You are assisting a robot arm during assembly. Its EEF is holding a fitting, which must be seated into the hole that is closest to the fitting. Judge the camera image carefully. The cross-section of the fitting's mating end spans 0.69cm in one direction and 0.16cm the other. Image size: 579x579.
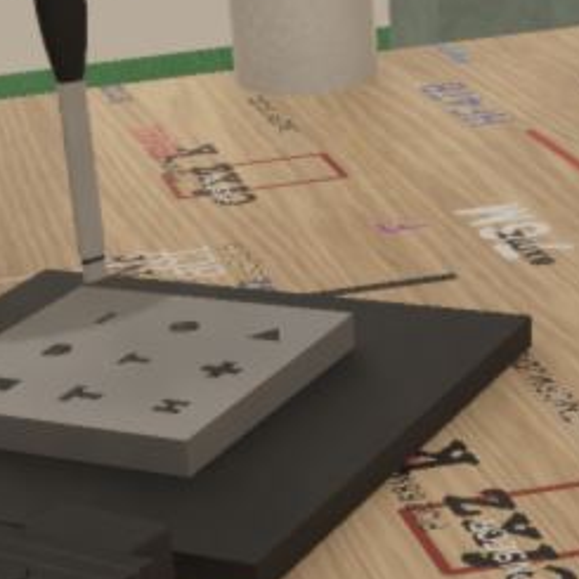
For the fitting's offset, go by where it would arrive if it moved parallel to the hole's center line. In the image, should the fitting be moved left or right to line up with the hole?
Right
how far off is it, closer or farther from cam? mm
closer, 3 mm
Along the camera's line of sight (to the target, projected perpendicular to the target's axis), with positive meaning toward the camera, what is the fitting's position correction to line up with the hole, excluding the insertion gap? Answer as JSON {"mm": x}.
{"mm": -3}
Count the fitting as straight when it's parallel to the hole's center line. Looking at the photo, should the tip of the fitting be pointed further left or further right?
It should be pointed further left.
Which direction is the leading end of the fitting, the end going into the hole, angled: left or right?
right
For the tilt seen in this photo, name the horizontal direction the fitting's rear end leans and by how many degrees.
Left, 2°
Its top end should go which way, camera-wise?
Toward the camera.
